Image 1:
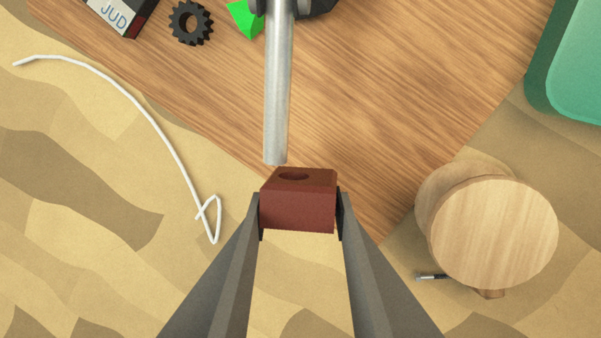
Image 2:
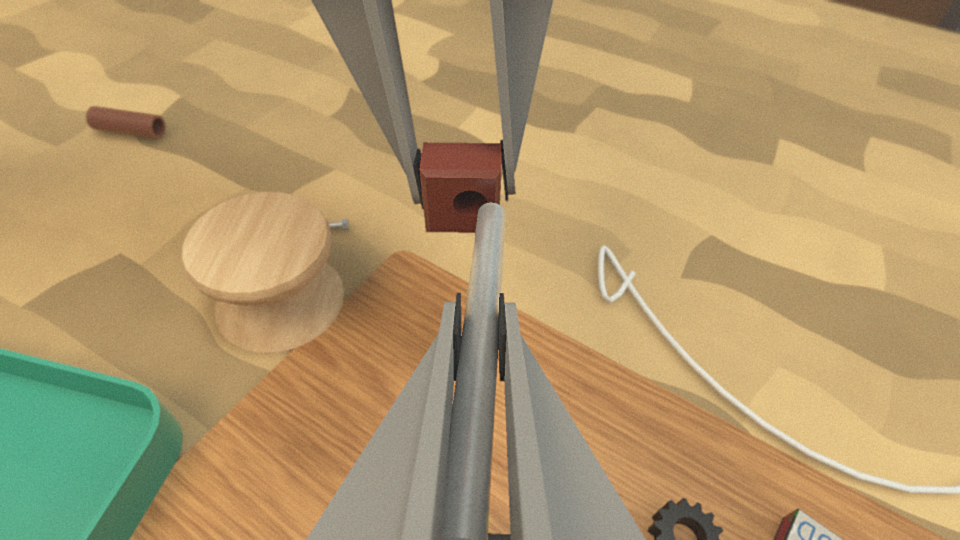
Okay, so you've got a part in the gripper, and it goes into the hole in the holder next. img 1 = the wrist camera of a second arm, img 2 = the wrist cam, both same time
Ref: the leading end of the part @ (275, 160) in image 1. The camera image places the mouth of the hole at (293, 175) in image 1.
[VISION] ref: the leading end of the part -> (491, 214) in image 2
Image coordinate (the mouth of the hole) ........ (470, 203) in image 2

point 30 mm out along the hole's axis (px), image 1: (296, 92)
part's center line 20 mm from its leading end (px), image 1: (276, 106)
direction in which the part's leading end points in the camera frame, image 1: [-0.06, 0.90, 0.44]
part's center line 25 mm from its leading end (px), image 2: (487, 261)
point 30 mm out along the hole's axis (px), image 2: (468, 273)
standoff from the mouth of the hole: 0.0055 m
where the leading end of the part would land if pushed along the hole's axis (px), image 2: (491, 203)
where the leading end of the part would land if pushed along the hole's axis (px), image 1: (274, 175)

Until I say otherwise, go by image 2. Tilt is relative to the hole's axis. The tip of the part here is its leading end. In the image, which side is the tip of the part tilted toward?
Right

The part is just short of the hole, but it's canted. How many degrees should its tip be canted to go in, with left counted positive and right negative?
+3°

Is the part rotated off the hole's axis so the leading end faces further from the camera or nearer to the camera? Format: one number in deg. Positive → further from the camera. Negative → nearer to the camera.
11

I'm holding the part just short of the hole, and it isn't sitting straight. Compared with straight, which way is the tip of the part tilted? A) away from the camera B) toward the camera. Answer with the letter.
A

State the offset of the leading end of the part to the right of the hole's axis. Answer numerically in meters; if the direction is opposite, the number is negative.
0.0070

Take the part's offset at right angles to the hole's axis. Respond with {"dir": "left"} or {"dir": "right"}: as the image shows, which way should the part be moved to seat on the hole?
{"dir": "left"}
